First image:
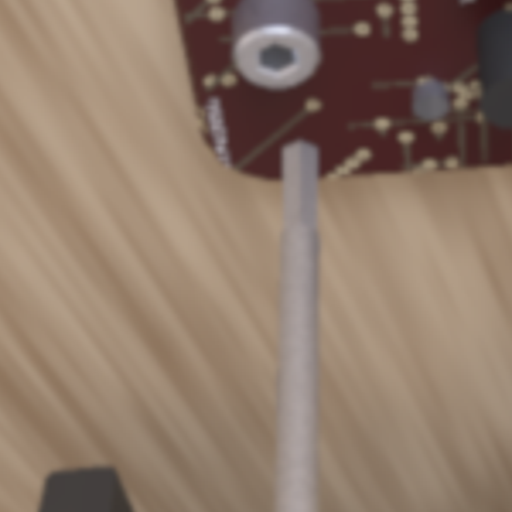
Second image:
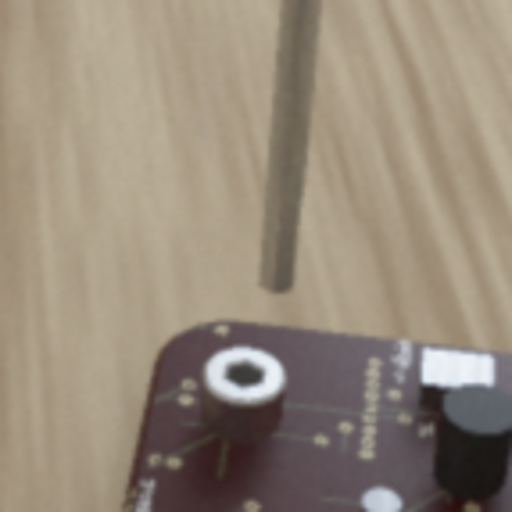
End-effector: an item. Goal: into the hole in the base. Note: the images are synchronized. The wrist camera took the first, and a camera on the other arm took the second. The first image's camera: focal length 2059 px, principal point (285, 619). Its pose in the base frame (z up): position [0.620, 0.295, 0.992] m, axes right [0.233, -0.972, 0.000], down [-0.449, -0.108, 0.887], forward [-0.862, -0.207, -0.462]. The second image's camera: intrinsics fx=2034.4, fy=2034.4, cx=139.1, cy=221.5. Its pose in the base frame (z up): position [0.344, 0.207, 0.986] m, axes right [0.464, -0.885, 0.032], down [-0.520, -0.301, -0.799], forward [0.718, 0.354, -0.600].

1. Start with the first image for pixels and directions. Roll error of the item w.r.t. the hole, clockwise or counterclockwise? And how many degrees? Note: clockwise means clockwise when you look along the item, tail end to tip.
Hard to tell from this view: somewhere between 20° clockwise and 10° counterclockwise. I'd look again from closer, or from another side.
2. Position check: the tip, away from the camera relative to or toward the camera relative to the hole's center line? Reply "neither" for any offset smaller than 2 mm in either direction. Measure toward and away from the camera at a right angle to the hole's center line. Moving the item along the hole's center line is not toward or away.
neither
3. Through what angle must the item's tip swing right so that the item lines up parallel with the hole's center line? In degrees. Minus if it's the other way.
-1
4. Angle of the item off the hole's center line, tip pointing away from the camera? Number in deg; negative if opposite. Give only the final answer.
+4
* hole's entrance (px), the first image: (276, 60)
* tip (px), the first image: (301, 153)
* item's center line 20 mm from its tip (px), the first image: (298, 327)
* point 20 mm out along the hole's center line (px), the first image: (276, 234)
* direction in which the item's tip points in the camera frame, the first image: [0.01, -0.85, 0.52]
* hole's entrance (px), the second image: (244, 373)
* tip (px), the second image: (276, 285)
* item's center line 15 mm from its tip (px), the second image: (289, 143)
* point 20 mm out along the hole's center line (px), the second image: (259, 202)
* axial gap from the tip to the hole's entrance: 11 mm
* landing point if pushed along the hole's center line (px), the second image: (267, 376)
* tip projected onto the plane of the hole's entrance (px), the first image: (300, 59)
